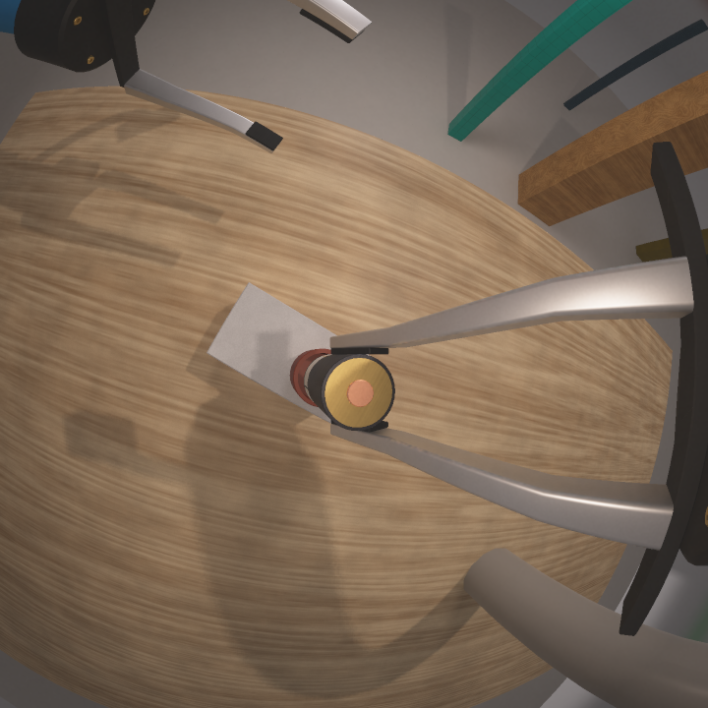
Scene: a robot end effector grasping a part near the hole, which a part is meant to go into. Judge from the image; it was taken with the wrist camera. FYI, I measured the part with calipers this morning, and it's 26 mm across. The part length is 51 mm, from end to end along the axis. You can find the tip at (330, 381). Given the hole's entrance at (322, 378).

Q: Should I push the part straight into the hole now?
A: Yes. It's lined up and straight, so push it straight in.

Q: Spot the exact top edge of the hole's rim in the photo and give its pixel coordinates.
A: (322, 353)

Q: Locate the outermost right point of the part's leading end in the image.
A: (355, 380)

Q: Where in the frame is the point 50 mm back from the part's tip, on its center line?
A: (359, 393)

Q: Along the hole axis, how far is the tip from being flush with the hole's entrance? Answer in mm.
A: Unclear when looking along the axis: probably 9 to 27 mm. A side view would help.

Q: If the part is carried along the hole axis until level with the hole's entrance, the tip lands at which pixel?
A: (322, 378)

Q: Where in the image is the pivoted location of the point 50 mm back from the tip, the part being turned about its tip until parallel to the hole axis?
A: (359, 393)

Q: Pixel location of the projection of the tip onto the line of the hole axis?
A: (330, 381)
